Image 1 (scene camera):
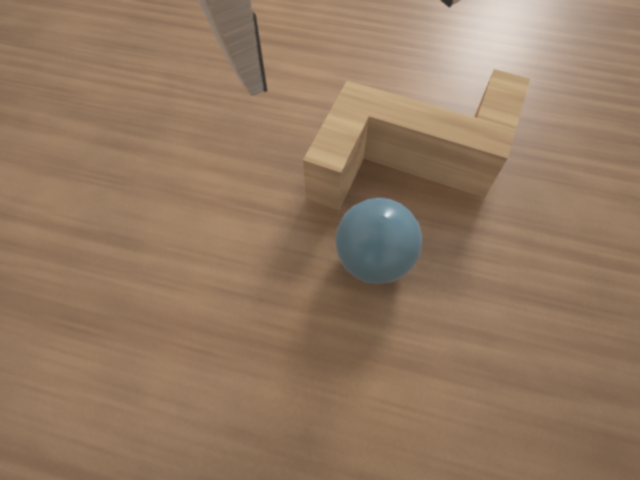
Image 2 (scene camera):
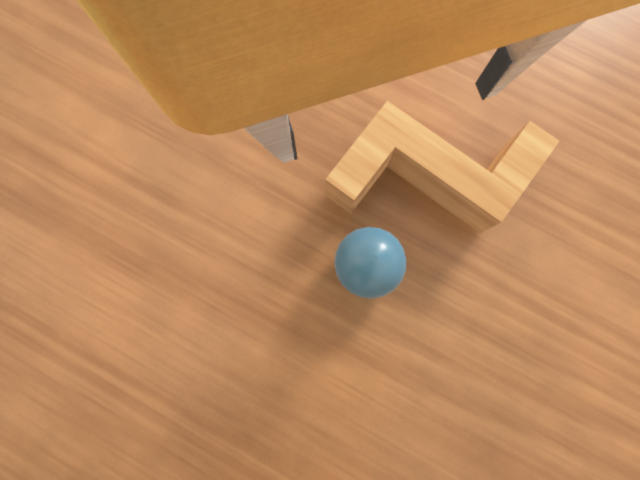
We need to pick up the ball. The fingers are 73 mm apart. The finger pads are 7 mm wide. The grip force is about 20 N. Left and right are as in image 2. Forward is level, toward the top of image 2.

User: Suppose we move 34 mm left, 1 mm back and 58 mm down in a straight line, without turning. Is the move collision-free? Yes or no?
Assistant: No
